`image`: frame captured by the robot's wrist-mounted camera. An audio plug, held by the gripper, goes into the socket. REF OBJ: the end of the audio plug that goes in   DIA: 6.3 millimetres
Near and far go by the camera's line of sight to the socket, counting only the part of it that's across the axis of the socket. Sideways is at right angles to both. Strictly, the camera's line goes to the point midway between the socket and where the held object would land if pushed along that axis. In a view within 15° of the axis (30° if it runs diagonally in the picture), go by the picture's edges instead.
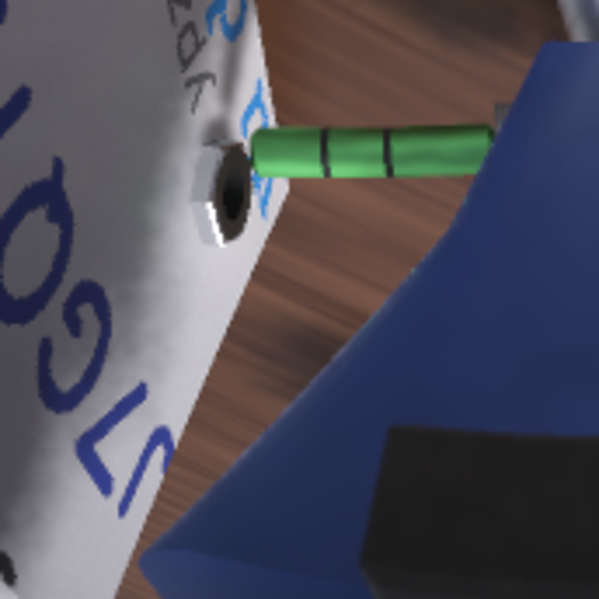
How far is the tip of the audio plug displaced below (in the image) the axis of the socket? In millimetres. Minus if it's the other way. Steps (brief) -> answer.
Tip at (252, 151), socket at (233, 193)
Gap along the axis ≈ 1.9 mm
Pushed straight in, it lands at (238, 149)
Its miss has a component of 44.2 px toward the top of the picture
Scale that way ≈ 7.88 px/mm
Offset = 44.2 / 7.88 = 5.6 mm
Answer: -5.6
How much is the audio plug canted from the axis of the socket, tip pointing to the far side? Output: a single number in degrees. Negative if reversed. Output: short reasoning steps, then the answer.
If it were straight, the audio plug would be seen about 69° from end-on
It's seen about 76° from end-on
Its rear end leans 76 - 69 = 7° to the far side, so its tip points to the near side
Answer: -7
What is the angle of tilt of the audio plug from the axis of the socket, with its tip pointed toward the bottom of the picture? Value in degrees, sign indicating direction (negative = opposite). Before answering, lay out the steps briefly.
Tip at (252, 151)
20 mm back along its center line: (414, 151)
If it were straight, that would be at (411, 170)
The difference has a component of 19.5 px toward the top of the picture
At about 8.08 px/mm, that's 19.5 / 8.08 = 2.4 mm
Its rear end leans asin(2.4 / 20) = 7° that way, so its tip points toward the bottom of the picture
Answer: 7
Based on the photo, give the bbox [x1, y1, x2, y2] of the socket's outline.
[222, 166, 244, 220]
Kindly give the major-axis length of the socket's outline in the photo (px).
54 px
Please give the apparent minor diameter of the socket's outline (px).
21 px
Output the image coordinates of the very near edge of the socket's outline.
(223, 192)
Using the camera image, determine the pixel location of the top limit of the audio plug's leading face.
(252, 134)
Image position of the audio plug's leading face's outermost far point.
(256, 153)
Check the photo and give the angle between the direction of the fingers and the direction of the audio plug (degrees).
100°
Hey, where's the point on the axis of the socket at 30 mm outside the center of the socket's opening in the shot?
(477, 221)
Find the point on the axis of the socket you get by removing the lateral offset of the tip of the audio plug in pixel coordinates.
(248, 196)
